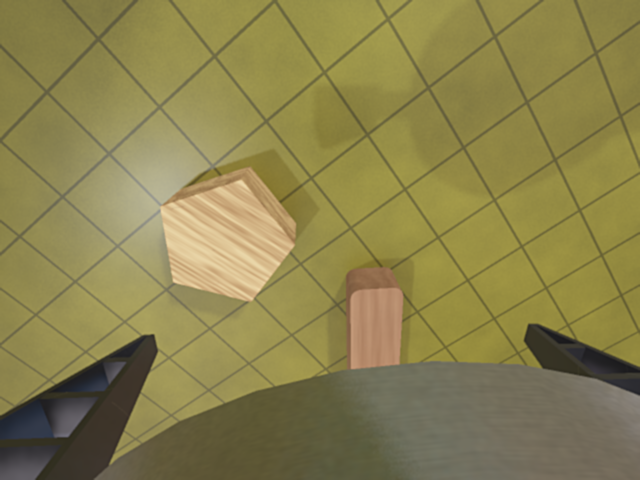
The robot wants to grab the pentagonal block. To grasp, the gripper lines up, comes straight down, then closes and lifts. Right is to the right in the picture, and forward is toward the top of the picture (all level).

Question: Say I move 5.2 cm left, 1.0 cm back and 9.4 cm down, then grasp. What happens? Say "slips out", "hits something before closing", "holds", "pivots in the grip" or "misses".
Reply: holds

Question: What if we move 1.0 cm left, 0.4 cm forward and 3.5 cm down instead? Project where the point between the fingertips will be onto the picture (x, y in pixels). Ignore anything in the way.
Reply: (305, 265)

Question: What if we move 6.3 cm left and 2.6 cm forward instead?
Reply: (73, 254)

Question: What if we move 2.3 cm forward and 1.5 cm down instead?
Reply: (341, 237)

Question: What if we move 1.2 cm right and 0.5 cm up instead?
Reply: (392, 349)

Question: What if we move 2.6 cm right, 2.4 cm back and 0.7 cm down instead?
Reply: (424, 383)

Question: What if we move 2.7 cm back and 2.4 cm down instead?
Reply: (335, 357)

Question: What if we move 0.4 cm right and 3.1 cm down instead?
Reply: (345, 279)
